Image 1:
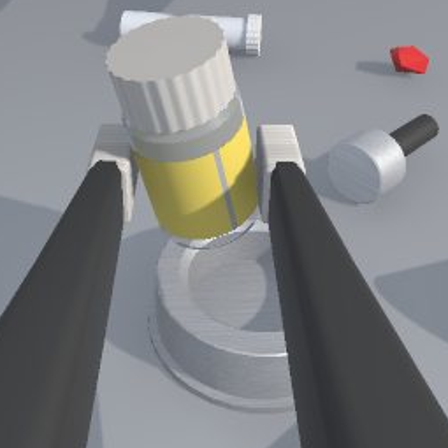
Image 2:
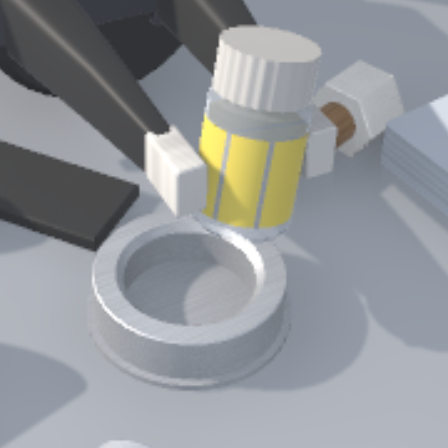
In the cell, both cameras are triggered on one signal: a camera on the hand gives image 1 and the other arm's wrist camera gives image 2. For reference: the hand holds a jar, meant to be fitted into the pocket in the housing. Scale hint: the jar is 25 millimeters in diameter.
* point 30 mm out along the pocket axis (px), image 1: [264, 164]
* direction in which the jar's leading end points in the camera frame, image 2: [-0.15, 0.87, 0.46]
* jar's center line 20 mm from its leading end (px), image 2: [251, 149]
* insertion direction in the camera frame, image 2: [-0.04, 0.74, 0.67]
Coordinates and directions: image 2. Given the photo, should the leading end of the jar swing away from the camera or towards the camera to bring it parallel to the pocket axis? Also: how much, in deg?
14° away
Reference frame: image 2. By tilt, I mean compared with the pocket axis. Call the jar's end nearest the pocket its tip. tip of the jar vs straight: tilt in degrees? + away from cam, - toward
-14°
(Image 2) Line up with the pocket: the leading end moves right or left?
left
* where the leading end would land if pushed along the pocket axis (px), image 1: [210, 261]
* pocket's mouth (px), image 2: [190, 271]
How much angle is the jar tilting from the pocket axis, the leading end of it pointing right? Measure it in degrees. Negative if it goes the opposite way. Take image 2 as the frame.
-6
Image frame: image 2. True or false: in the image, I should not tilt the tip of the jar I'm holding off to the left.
True
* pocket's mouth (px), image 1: [257, 269]
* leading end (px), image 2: [238, 222]
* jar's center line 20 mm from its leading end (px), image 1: [193, 149]
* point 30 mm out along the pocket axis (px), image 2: [192, 180]
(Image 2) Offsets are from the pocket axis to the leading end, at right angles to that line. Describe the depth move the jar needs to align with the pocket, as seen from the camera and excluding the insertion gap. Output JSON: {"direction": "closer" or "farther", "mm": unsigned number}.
{"direction": "closer", "mm": 3.0}
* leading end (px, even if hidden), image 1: [211, 212]
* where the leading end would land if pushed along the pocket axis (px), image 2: [235, 265]
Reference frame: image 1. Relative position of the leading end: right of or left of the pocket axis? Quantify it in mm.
11.8 mm left
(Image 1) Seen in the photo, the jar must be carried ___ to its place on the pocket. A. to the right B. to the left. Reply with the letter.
A
